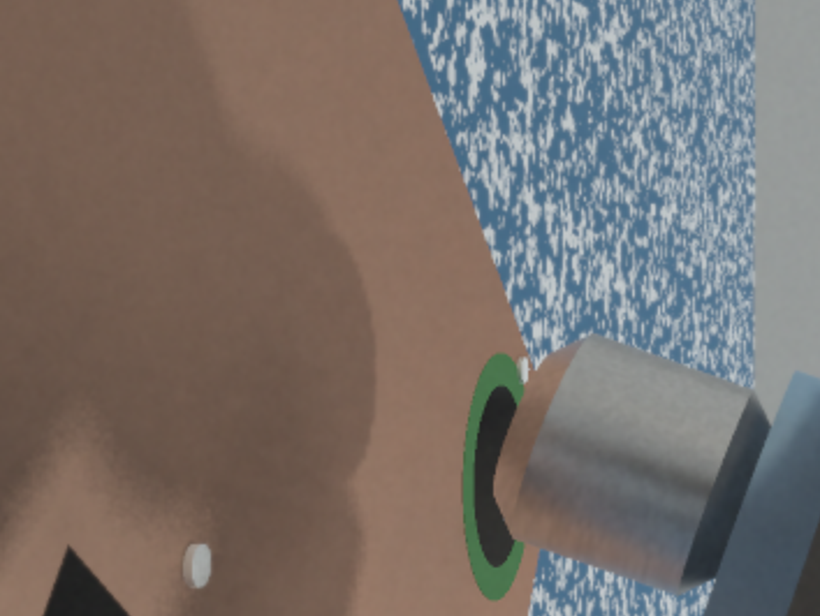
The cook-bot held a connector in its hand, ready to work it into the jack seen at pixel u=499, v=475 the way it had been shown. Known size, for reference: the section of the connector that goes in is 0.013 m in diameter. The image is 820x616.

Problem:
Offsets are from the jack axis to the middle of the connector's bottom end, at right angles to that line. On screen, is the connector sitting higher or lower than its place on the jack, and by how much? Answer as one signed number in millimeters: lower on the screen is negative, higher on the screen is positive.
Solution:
+3 mm

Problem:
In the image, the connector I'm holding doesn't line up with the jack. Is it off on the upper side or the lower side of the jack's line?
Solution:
upper

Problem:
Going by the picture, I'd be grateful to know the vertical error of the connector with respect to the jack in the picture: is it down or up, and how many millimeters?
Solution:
Up, 3 mm

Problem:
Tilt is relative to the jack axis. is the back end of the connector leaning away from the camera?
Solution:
yes

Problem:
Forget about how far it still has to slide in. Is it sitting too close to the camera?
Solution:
Yes

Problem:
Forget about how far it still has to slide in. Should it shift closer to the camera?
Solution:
No

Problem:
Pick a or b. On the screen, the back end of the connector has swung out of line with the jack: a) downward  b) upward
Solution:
a

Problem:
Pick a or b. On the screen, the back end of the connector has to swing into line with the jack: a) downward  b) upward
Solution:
b
